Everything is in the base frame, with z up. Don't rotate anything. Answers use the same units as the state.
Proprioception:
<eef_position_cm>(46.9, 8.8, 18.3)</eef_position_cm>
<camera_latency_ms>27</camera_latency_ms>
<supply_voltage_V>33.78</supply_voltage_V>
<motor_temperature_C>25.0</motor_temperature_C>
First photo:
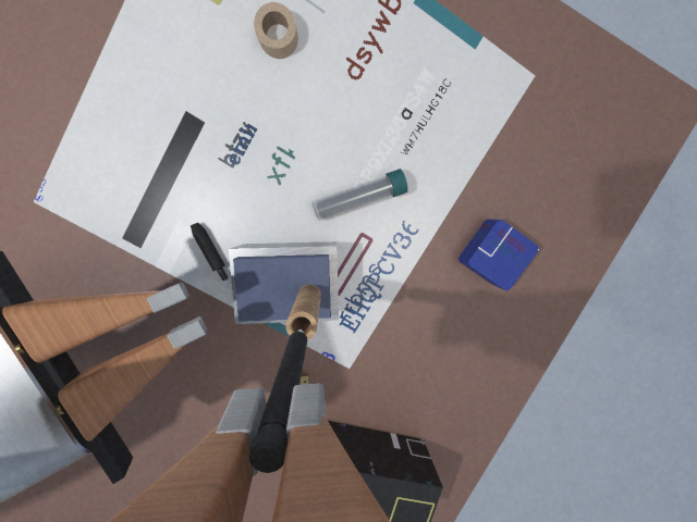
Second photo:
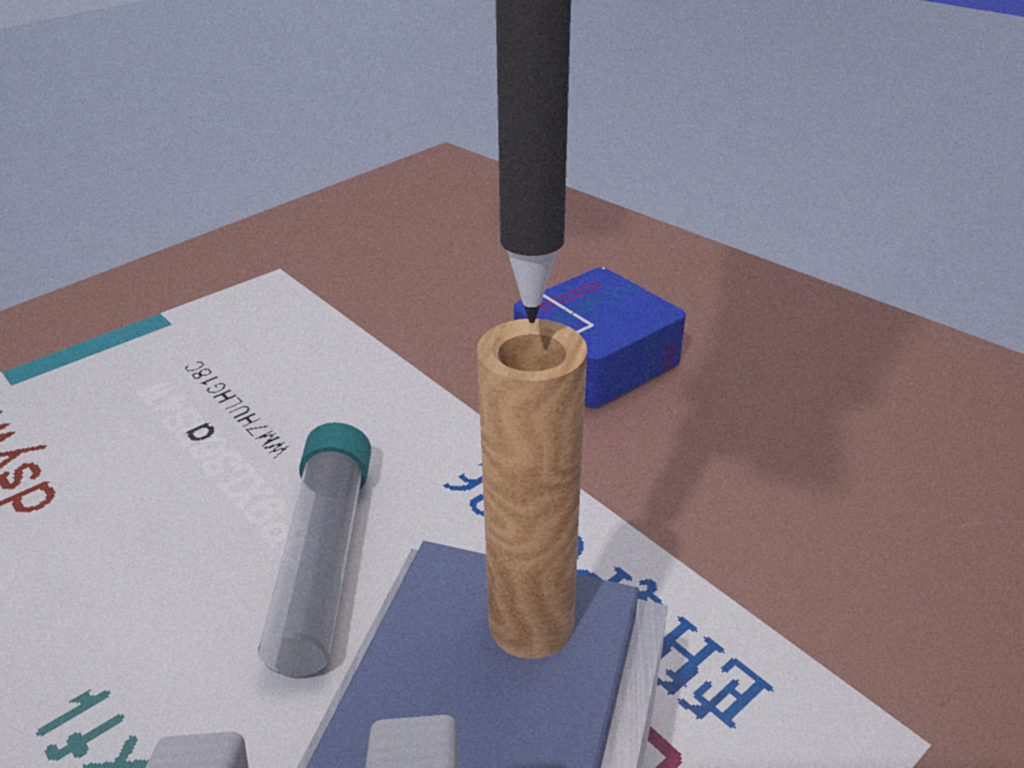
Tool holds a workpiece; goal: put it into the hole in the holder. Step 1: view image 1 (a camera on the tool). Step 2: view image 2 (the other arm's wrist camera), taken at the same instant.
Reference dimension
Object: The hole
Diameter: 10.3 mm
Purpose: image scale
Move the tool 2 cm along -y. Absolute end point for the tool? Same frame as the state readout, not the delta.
(46.9, 6.8, 18.3)
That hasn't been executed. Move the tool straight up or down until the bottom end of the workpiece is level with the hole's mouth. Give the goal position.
(46.9, 8.8, 17.8)
